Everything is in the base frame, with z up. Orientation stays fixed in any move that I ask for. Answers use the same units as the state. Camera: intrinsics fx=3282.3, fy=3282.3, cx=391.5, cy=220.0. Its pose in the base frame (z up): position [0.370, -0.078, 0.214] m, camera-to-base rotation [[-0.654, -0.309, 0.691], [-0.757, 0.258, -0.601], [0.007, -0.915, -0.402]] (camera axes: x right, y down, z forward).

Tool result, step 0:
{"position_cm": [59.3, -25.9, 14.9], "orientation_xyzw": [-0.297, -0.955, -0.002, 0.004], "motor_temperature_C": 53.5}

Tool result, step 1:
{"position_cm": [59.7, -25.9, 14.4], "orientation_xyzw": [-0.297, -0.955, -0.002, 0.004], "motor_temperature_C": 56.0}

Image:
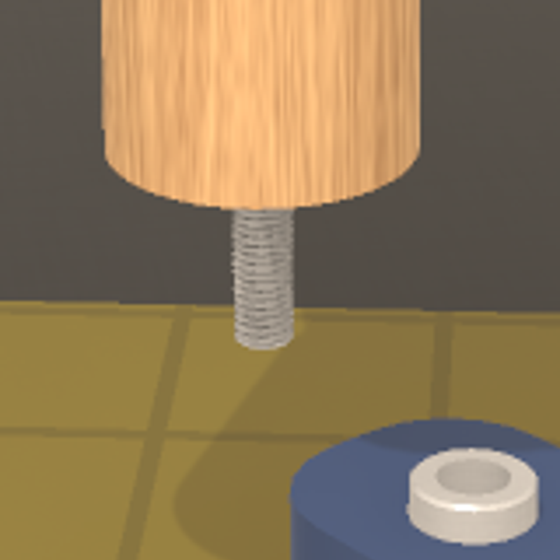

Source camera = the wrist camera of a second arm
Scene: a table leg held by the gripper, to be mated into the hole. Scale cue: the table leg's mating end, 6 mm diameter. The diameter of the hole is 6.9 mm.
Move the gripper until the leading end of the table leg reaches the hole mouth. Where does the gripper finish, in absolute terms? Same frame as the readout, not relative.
[56.3, -25.6, 14.3]
